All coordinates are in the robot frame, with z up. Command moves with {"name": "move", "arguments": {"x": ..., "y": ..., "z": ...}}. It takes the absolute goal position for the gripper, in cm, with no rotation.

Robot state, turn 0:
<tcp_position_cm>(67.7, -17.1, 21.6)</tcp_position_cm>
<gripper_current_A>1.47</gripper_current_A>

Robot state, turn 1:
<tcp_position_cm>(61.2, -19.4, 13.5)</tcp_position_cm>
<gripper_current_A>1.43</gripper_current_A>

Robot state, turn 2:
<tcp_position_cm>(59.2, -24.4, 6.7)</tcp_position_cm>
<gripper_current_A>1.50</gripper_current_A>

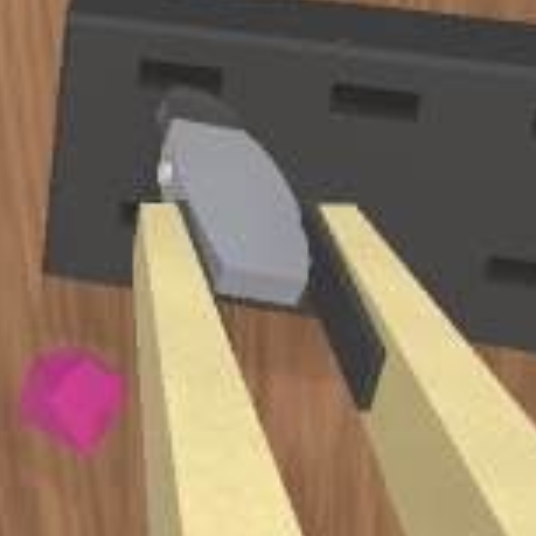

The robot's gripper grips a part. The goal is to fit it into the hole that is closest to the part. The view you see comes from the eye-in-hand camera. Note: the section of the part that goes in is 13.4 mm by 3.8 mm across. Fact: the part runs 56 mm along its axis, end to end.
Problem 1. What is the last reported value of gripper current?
1.50 A

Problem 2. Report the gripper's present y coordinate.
-24.4 cm

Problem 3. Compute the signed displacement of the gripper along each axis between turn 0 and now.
(-8.5, -7.3, -14.9)

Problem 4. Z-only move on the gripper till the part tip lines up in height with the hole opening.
{"name": "move", "arguments": {"x": 59.2, "y": -24.4, "z": 6.1}}
